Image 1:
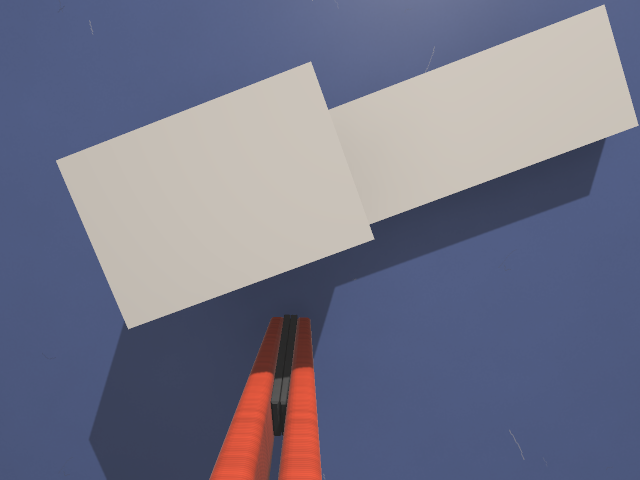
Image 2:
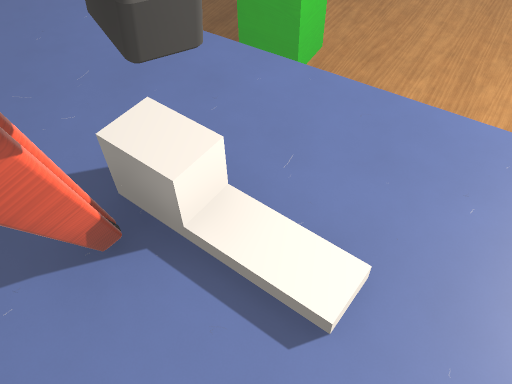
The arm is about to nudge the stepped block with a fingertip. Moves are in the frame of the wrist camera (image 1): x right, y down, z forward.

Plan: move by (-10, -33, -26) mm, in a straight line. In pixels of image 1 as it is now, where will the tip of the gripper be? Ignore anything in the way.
(245, 233)

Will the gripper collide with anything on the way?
Yes
